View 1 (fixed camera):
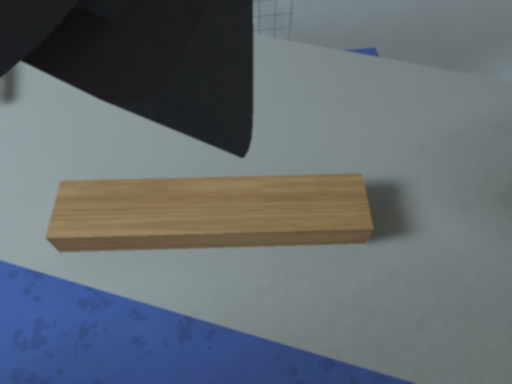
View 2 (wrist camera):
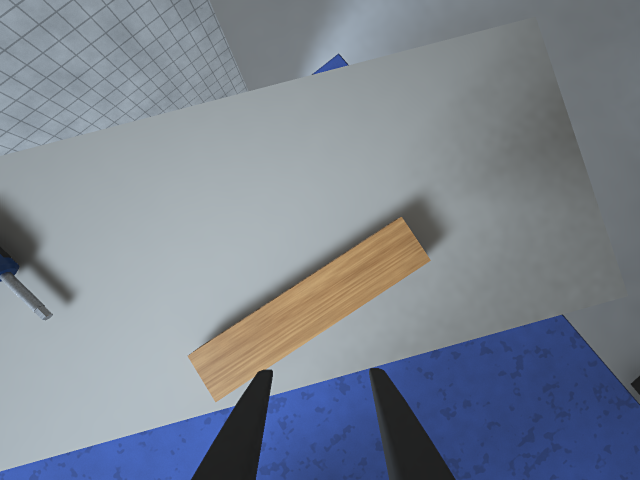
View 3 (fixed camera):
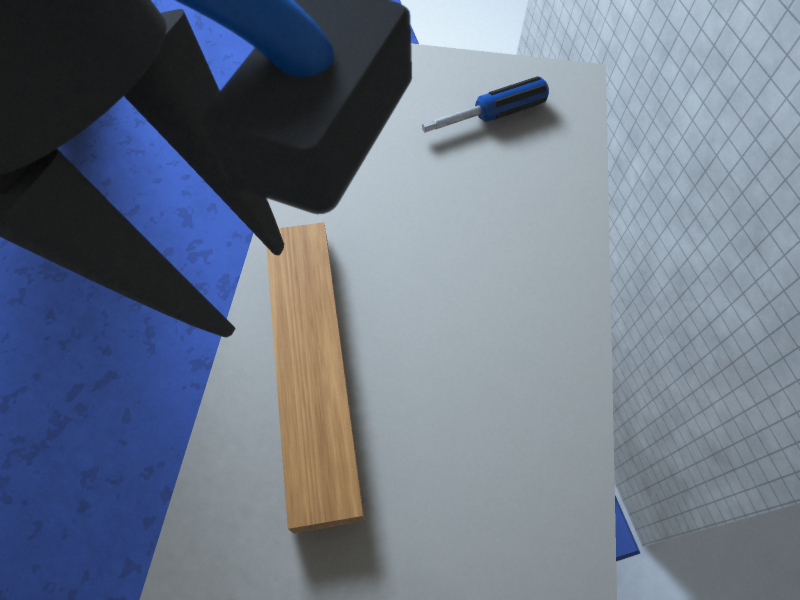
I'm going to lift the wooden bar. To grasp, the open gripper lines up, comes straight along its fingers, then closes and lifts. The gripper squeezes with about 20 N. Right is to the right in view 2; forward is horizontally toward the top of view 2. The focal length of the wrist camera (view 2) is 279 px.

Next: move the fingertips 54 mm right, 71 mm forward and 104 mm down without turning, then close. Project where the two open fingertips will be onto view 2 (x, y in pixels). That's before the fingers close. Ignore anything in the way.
[359, 233] and [410, 232]

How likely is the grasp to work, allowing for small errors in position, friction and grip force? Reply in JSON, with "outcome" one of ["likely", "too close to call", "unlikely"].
{"outcome": "unlikely"}

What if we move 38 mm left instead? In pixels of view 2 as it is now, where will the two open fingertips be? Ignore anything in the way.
[186, 372] and [283, 371]

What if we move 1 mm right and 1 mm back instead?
[274, 375] and [370, 374]

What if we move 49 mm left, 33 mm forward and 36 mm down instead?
[199, 288] and [273, 287]

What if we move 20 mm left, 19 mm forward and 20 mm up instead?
[210, 344] and [323, 342]

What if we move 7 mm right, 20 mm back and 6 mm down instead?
[289, 410] and [382, 409]

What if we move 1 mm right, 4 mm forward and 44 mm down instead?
[287, 335] and [358, 335]

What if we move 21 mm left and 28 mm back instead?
[224, 437] and [322, 435]
